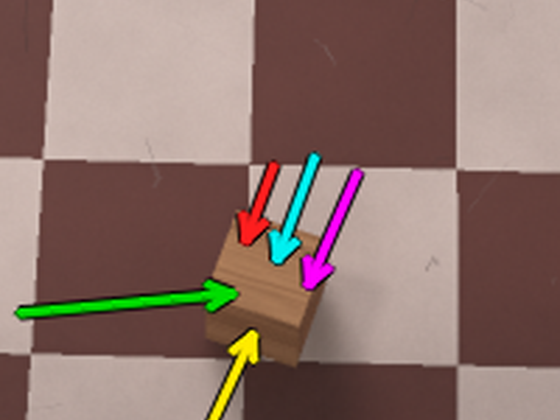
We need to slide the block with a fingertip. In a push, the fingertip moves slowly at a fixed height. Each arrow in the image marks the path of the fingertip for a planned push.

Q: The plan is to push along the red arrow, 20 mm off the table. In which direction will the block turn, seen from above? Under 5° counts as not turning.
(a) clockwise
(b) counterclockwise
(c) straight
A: b
